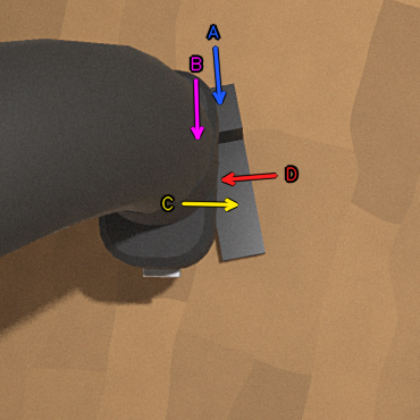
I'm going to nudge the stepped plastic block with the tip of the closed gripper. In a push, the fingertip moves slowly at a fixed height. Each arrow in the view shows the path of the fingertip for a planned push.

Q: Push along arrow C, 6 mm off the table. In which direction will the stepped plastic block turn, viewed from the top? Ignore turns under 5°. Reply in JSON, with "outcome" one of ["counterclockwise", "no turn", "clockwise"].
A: {"outcome": "counterclockwise"}
